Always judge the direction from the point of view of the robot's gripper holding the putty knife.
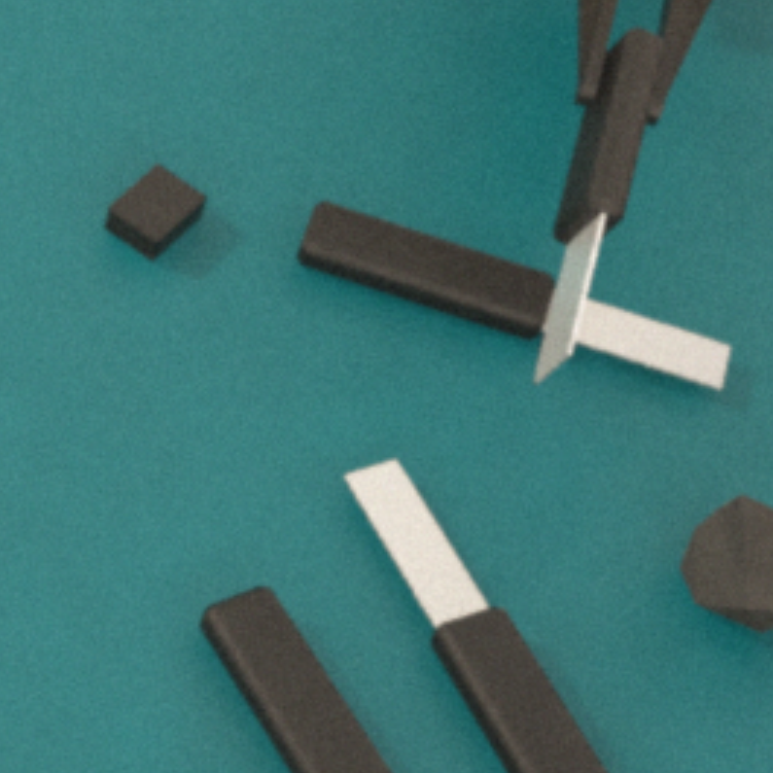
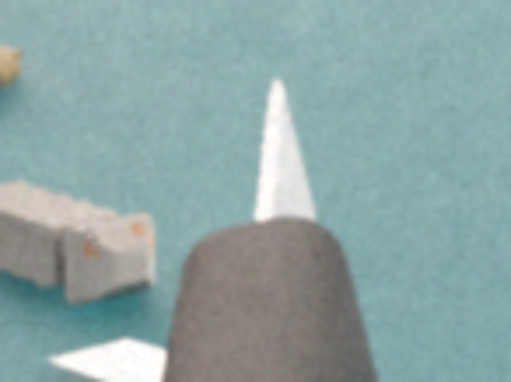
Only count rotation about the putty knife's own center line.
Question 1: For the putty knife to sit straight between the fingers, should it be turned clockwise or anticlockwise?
Clockwise
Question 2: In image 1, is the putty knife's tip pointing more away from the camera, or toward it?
Toward
